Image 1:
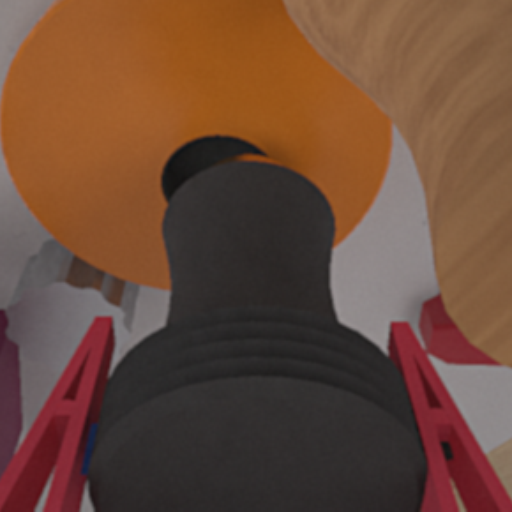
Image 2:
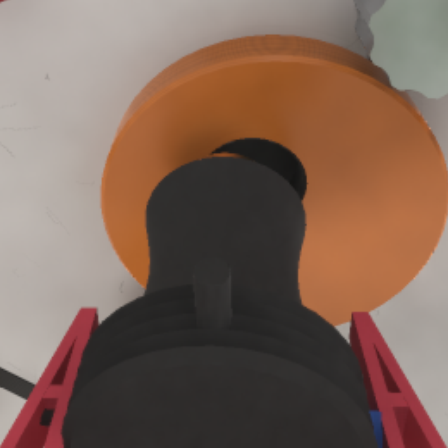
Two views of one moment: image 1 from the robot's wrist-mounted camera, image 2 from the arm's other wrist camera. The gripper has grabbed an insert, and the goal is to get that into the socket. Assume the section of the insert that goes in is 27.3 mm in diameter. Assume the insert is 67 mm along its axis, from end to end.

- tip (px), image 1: (247, 197)
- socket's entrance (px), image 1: (219, 184)
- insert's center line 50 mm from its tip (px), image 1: (253, 390)
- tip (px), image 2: (226, 193)
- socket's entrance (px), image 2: (252, 184)
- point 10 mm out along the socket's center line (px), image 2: (253, 208)
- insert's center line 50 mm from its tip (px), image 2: (220, 366)
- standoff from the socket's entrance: 4.6 mm
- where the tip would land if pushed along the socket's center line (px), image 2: (226, 182)
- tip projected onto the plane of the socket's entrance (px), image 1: (247, 185)

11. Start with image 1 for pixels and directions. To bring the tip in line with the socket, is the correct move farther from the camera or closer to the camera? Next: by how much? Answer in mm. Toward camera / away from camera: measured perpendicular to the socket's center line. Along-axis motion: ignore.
closer, 0.3 mm
